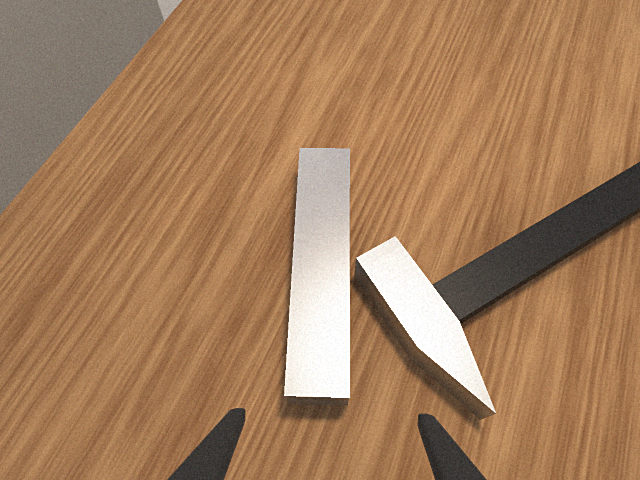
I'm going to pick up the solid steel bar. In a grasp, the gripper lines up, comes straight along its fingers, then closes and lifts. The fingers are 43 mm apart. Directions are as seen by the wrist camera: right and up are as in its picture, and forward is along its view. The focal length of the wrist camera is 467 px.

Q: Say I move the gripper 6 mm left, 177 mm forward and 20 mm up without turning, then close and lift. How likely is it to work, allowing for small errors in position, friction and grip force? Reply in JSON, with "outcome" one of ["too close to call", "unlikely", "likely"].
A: {"outcome": "too close to call"}

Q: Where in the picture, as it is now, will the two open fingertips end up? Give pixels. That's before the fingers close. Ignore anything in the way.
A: (281, 277) and (349, 278)

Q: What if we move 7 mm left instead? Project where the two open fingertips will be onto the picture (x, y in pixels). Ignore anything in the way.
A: (217, 415) and (389, 420)

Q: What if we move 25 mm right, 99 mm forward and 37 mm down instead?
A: (333, 415) and (426, 418)

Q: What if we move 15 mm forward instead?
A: (253, 395) and (406, 400)
